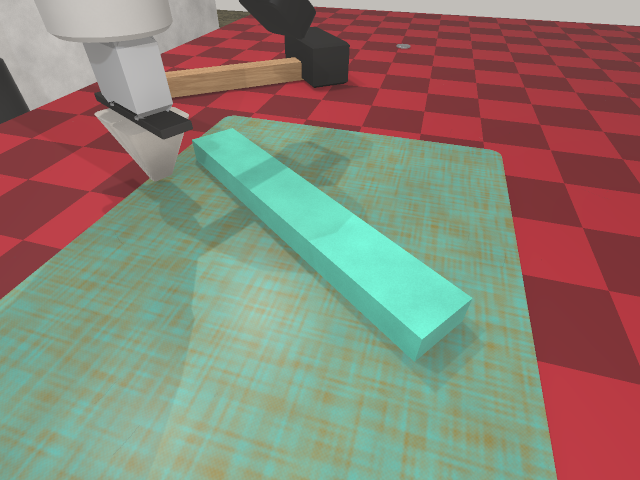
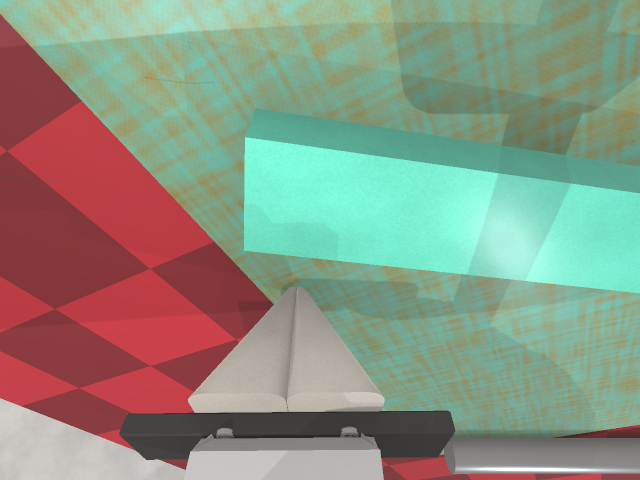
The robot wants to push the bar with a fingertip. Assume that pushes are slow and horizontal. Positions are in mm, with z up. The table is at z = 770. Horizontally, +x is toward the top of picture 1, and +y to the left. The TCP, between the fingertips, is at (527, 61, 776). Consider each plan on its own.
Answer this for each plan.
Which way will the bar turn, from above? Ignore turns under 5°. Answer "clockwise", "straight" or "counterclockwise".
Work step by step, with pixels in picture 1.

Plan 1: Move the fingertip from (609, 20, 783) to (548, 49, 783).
Center of mass: (295, 209)
Path: (232, 123) to (182, 155)
Looking along the push, its line passes 113 mm right of the center of mass.
Pushing on the right turns it counterclockwise.
Answer: counterclockwise

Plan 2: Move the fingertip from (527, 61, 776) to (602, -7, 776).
Center of mass: (295, 209)
Path: (162, 177) to (262, 135)
Looking along the push, its line passes 108 mm left of the center of mass.
Pushing on the left turns it clockwise.
Answer: clockwise

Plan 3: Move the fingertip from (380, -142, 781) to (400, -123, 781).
Center of mass: (295, 209)
Path: (498, 340) to (444, 305)
The line of the push goes through the center of mass.
That leaves almost no lever to turn it.
Answer: straight

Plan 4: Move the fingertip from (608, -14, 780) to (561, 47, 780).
Center of mass: (295, 209)
Path: (269, 128) to (190, 151)
Looking along the push, its line passes 119 mm right of the center of mass.
Pushing on the right turns it counterclockwise.
Answer: counterclockwise

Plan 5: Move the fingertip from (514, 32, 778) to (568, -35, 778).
Center of mass: (295, 209)
Path: (194, 183) to (290, 150)
Looking along the push, its line passes 73 mm left of the center of mass.
Pushing on the left turns it clockwise.
Answer: clockwise

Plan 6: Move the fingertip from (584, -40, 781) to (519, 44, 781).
Center of mass: (295, 209)
Path: (296, 138) to (179, 176)
Looking along the push, its line passes 84 mm right of the center of mass.
Pushing on the right turns it counterclockwise.
Answer: counterclockwise
